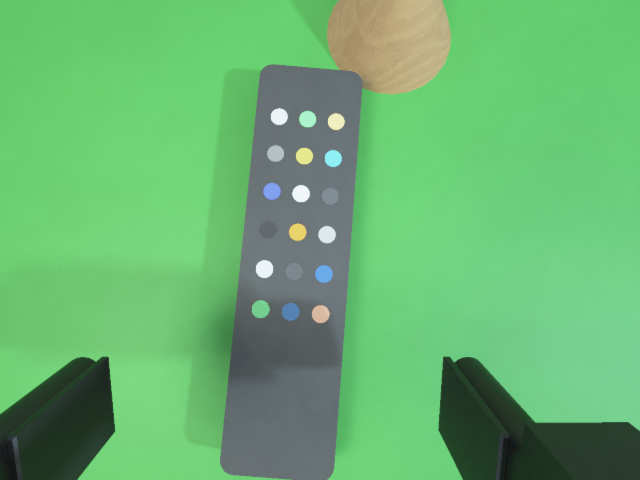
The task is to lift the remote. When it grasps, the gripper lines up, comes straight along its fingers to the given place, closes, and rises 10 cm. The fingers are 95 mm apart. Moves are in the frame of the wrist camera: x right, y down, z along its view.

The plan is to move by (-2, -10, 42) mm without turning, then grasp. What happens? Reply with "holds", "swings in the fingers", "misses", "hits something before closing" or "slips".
holds

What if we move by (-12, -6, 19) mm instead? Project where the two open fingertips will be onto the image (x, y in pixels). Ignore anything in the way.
(110, 352) and (387, 352)

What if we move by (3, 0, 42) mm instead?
(178, 350) and (413, 350)

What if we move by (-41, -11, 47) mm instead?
(77, 319) and (305, 320)
